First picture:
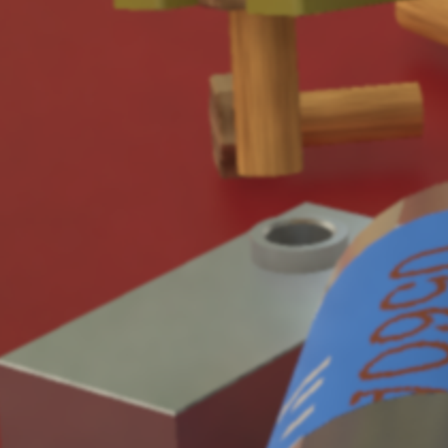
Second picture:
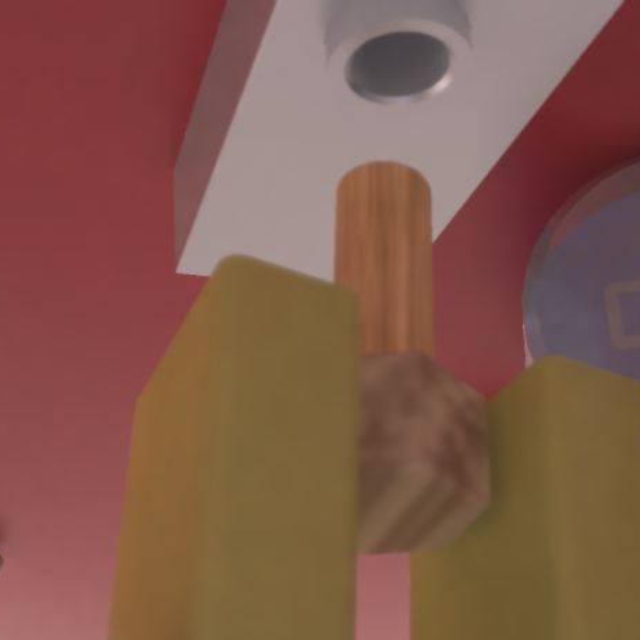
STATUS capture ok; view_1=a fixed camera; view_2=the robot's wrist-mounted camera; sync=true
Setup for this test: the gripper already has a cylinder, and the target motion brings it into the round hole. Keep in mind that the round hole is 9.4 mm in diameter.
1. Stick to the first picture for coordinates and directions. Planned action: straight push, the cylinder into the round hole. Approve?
No. Swing the cylinder's back end 12.0° closer to the camera, pivoting on its tip. Shift the cylinder 3.6 mm right and 3.3 mm farther from the camera. Then slide it straight in.
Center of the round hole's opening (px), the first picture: [299, 232]
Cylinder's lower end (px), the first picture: [270, 171]
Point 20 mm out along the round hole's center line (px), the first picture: [293, 96]
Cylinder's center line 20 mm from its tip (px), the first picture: [262, 25]
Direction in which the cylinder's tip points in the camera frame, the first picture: [0.06, 0.98, 0.19]
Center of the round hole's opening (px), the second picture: [400, 70]
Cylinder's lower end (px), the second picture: [383, 195]
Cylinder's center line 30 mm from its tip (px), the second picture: [382, 475]
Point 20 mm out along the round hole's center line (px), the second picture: [418, 263]
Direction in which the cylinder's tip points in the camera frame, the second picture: [0.00, -0.89, 0.45]
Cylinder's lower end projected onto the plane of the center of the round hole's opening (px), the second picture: [375, 100]
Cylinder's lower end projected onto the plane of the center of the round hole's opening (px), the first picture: [273, 242]

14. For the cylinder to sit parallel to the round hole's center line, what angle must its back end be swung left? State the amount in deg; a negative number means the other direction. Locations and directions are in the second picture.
-3.6

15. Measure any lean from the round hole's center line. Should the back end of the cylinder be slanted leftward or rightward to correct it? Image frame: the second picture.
It should be slanted rightward.
